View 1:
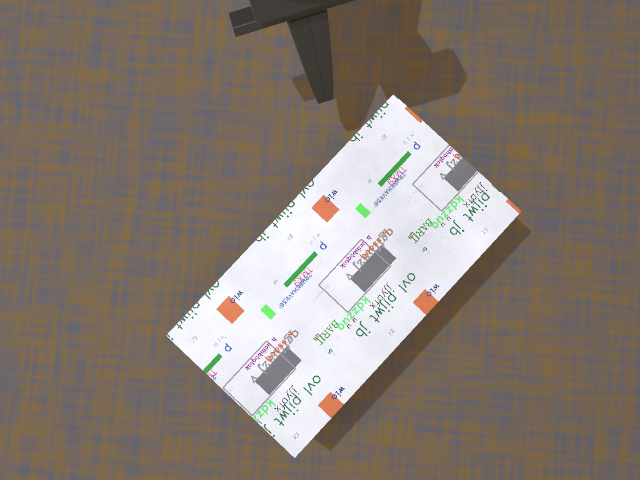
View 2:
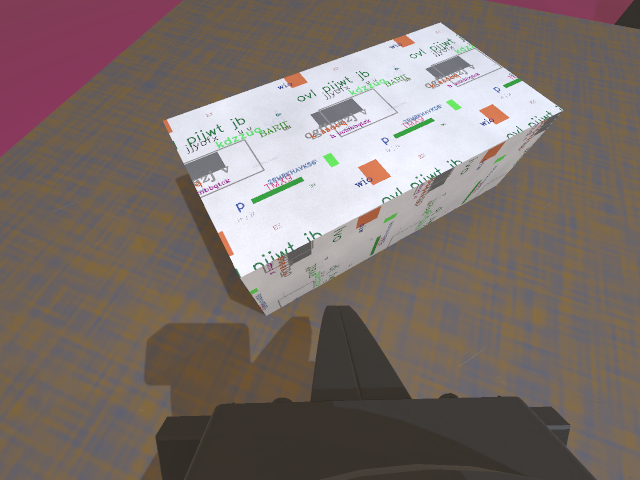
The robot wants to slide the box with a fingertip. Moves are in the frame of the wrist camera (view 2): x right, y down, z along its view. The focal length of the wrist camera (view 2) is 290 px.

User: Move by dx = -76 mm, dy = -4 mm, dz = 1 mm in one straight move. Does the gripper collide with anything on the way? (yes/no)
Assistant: no

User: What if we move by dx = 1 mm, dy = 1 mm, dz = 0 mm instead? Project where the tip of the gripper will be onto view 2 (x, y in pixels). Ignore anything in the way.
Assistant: [340, 318]

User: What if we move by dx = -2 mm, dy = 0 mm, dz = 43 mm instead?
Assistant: [329, 296]

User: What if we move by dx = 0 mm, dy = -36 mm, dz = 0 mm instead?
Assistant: [337, 235]

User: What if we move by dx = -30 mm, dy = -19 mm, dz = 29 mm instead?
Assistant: [279, 266]
